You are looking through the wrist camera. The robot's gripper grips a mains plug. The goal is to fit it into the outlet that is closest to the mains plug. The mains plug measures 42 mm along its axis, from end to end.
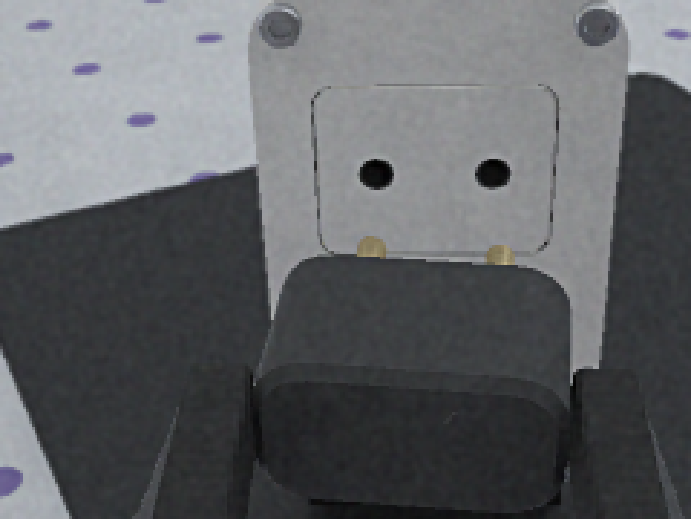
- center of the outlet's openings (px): x=434, y=174
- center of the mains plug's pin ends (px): x=436, y=250
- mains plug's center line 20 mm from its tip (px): x=423, y=336
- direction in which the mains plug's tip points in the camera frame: [0.10, -0.62, 0.77]
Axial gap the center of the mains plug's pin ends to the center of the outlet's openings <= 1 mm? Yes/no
no
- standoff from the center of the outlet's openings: 23 mm
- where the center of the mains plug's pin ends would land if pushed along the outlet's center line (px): x=435, y=174
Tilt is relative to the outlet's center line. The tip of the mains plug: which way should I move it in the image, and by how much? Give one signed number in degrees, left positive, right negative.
5°
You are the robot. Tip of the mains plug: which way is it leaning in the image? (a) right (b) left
a
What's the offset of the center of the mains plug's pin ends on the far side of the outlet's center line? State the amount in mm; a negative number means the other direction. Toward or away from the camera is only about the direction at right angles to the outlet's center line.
0
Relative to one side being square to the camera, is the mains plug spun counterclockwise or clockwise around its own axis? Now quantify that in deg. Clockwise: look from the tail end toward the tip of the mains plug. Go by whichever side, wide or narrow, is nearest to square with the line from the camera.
6° counterclockwise
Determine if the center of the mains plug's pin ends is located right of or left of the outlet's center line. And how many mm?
0 mm
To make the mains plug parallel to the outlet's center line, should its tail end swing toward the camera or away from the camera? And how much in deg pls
3° toward
